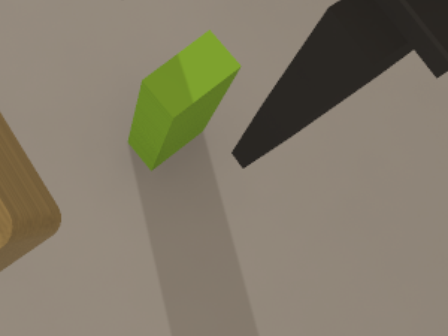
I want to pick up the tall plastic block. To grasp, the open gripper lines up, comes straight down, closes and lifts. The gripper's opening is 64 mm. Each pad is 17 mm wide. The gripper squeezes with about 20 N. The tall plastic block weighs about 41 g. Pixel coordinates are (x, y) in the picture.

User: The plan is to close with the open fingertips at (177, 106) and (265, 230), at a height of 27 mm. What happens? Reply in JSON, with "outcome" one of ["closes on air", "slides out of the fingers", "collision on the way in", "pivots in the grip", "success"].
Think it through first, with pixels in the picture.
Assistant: Way in: a finger hits the tall plastic block at (173, 56).
Answer: {"outcome": "collision on the way in"}
